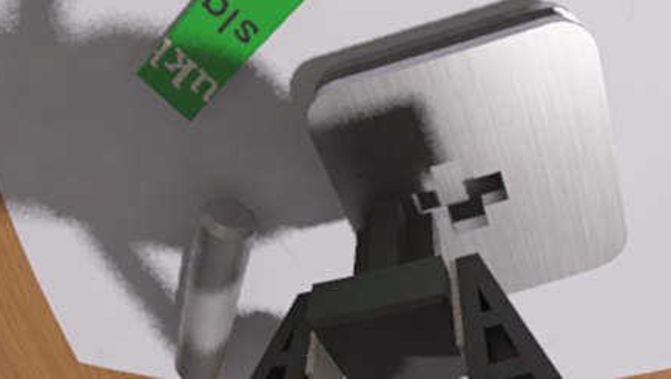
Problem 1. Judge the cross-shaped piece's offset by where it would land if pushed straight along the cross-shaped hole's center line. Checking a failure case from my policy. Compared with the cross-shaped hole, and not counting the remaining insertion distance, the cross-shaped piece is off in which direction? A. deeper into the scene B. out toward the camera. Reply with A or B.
A
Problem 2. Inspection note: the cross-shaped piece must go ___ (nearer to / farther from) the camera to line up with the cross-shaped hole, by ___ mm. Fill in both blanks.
Nearer to, 6.5 mm
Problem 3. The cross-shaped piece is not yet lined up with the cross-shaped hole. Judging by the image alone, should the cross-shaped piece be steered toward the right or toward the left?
Toward the right
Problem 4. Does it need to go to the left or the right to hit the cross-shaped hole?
right
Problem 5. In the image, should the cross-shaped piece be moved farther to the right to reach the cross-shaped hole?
Yes
